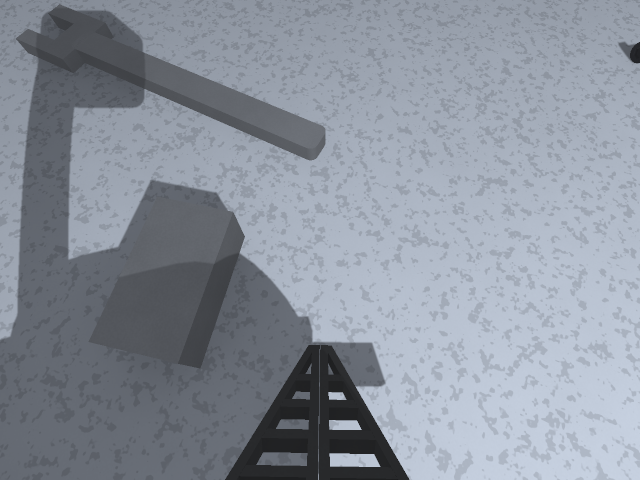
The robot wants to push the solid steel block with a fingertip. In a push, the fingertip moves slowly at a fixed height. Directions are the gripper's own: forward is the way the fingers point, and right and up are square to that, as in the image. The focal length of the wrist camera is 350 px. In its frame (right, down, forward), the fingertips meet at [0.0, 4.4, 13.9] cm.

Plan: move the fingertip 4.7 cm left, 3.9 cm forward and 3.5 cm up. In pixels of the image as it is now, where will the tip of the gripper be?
[218, 228]

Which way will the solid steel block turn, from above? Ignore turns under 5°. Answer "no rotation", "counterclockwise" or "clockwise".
counterclockwise

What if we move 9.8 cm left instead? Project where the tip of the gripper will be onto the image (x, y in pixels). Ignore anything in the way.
[73, 346]

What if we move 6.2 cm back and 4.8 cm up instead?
[319, 382]

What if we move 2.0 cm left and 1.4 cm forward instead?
[274, 326]

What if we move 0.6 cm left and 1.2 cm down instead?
[304, 371]

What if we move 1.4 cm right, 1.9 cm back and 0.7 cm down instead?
[358, 402]
